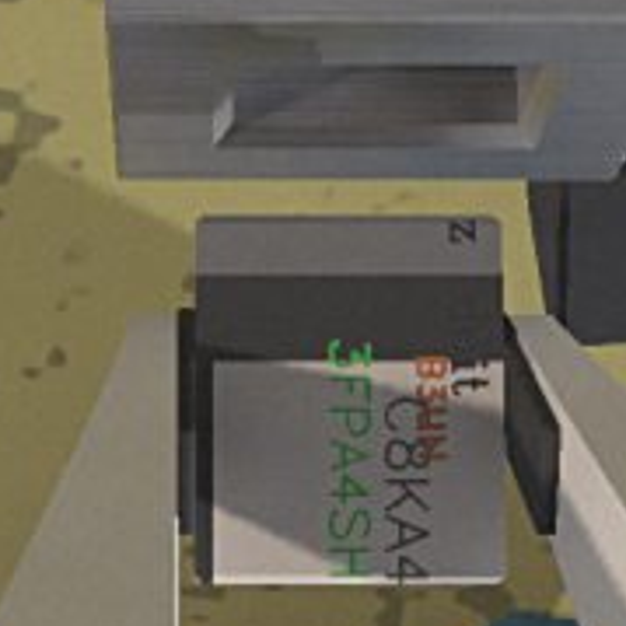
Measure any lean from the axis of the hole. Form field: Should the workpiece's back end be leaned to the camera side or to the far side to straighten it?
The back end should be leaned 10° to the camera side.
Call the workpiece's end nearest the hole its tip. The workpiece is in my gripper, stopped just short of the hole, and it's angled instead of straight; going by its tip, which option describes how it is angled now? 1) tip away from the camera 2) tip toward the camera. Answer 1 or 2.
2
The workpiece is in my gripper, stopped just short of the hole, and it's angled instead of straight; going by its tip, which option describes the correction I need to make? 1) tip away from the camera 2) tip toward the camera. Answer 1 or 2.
1
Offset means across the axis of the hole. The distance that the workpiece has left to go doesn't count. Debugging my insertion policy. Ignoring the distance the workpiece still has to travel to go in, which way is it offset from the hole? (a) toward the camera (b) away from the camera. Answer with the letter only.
a
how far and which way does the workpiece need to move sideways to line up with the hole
2.8 mm right
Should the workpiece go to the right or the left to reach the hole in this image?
The right
